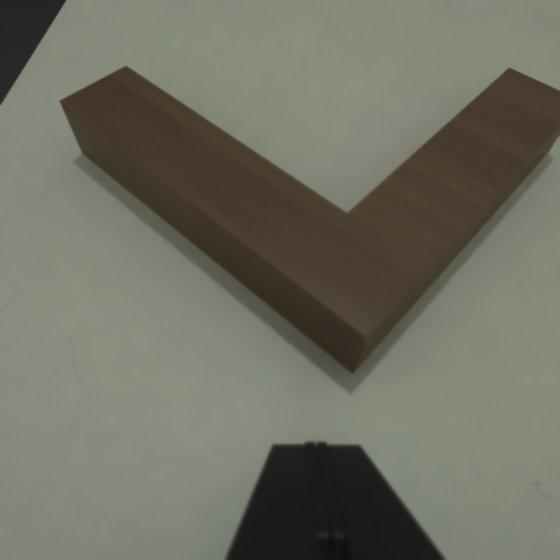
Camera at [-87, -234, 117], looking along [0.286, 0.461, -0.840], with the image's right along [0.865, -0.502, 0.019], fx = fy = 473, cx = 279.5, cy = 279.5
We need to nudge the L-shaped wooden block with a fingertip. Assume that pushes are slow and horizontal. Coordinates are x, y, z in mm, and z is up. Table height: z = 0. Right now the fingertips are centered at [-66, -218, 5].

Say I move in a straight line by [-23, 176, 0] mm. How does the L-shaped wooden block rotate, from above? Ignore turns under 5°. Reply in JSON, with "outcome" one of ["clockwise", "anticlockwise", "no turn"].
{"outcome": "no turn"}

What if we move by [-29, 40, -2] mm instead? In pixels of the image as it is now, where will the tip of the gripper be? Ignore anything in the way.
[131, 378]

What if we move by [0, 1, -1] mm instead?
[313, 457]
